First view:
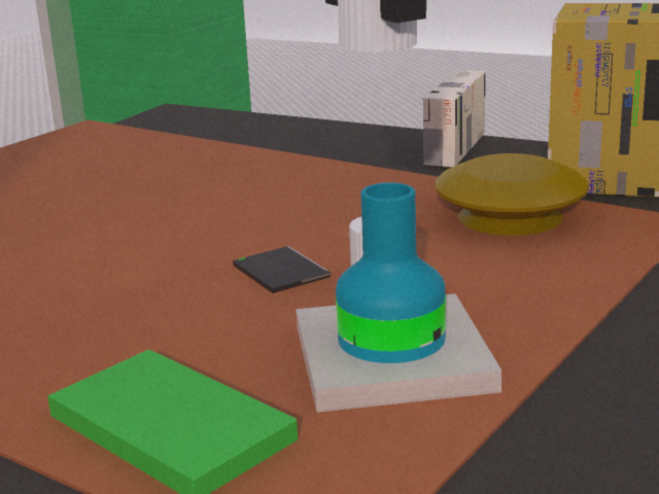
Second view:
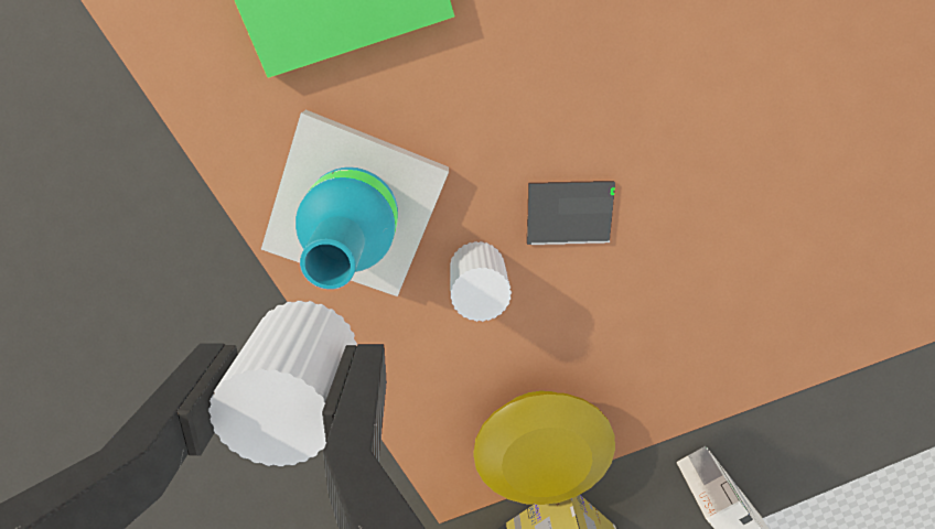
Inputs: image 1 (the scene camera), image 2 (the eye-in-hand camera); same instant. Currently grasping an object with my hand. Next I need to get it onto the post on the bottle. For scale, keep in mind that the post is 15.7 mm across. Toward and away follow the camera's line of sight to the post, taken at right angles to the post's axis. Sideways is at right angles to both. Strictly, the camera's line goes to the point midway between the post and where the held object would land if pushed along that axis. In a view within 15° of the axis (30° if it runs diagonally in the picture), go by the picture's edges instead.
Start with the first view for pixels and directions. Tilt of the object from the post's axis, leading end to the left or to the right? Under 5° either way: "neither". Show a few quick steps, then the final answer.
Leading end at (377, 43)
10 mm back along its center line: (377, 6)
If it were straight, that would be at (376, 6)
The difference has a component of 0.7 px to the right
At about 3.71 px/mm, that's 0.7 / 3.71 = 0.2 mm
Its tail end leans asin(0.2 / 10) = 1° that way, so its leading end points to the left
Answer: neither
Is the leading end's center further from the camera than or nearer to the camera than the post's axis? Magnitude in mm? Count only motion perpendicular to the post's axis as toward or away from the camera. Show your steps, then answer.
The first view: leading end at (377, 43), post at (388, 190)
The second view: leading end at (306, 344), post at (327, 265)
Let g be the gap along the axis, d the offset away from the first view's camera, and s the offset to the right in the first view
s ≈ -1.8 mm
In the first view it looks 40.3 mm out along the axis: 0.95 g + 0.32 d = 40.3
In the second view it looks 3.1 mm across the axis (right is positive): 1.0 d - 0.08 s = 3.1
Solving: g = 41.4 mm, d = 3.0 mm
Answer: further, 3.0 mm
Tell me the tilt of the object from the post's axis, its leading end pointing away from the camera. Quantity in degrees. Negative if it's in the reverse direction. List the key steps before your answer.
If it were straight, the object would be seen about 79° from end-on
It's seen about 78° from end-on
Its tail end leans 79 - 78 = 1° nearer to the camera, so its leading end points further from the camera
Answer: 1
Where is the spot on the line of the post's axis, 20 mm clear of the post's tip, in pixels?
(386, 122)
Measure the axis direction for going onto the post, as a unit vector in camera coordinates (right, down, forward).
[0.05, 0.93, 0.37]
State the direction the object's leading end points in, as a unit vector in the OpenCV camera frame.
[0.03, 0.92, 0.40]
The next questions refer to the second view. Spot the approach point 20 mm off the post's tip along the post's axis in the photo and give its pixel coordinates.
(312, 297)
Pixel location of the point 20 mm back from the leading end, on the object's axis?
(278, 404)
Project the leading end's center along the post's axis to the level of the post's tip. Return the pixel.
(340, 265)
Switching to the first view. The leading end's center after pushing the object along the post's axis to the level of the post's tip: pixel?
(381, 187)
